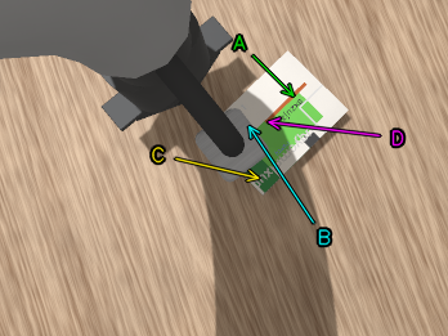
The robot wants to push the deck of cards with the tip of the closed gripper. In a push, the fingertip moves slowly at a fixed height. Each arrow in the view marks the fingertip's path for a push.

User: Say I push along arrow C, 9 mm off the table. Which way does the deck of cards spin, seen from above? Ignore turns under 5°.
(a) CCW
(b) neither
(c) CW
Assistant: a
